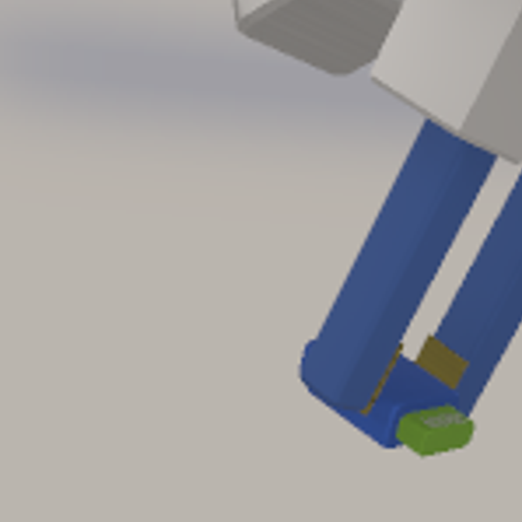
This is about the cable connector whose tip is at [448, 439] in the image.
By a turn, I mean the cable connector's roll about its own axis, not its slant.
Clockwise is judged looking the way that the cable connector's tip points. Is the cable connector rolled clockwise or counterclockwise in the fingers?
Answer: clockwise
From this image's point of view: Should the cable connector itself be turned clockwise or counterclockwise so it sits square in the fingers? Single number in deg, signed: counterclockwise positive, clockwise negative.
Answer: -16.8
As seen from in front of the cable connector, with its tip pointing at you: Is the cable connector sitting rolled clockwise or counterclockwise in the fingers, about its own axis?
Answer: counterclockwise
